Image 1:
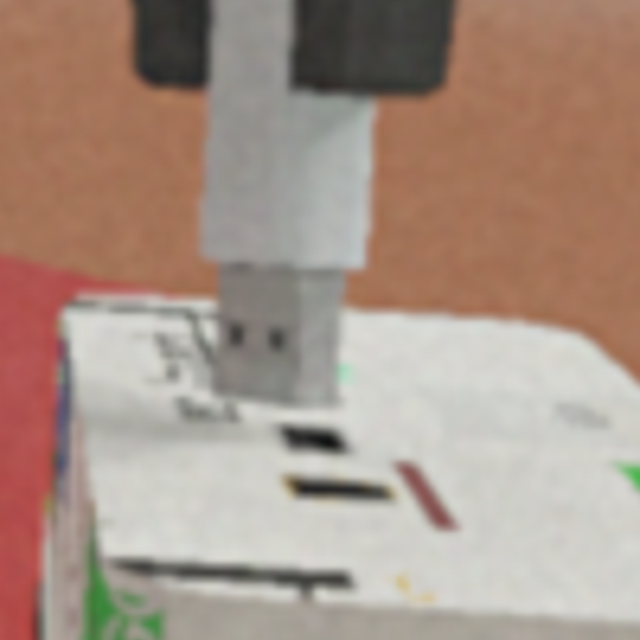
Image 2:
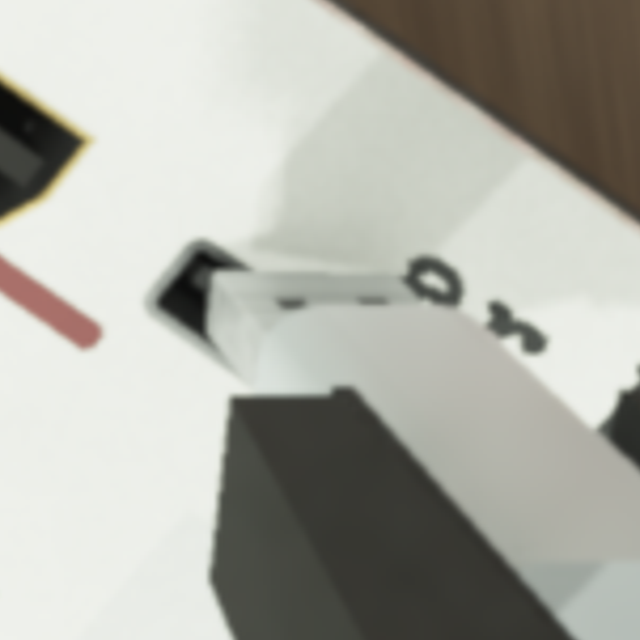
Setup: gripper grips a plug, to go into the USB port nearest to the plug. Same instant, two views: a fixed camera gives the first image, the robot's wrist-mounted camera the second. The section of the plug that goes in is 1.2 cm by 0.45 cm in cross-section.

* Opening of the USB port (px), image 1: (313, 439)
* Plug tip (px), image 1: (273, 404)
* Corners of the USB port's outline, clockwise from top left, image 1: (277, 423), (335, 427), (351, 455), (290, 451)
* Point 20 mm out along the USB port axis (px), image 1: (331, 207)
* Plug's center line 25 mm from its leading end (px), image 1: (289, 113)
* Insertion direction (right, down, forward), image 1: [-0.07, 0.99, 0.07]
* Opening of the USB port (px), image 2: (249, 327)
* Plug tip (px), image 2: (298, 302)
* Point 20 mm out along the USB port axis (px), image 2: (332, 446)
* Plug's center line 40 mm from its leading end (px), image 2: (583, 619)
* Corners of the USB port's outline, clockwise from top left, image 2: (199, 245), (348, 350), (299, 408), (150, 304)
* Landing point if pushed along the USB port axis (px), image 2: (288, 288)
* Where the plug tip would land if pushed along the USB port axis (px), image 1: (271, 435)
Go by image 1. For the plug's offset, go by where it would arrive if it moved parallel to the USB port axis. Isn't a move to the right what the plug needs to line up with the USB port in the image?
Yes
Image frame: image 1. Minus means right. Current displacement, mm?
3.6 mm
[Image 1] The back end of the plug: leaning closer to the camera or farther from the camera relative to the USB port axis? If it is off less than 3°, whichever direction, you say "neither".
Farther
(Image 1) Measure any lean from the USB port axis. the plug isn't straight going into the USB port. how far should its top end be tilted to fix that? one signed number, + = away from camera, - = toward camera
-6°
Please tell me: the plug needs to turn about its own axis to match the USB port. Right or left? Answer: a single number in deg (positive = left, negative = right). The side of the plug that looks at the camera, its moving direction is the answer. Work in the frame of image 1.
34
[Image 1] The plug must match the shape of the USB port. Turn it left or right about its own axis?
Left
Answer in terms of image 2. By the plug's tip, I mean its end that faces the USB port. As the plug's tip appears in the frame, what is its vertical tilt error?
Tip tilted up
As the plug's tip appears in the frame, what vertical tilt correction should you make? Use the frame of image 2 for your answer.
Tip tilted down
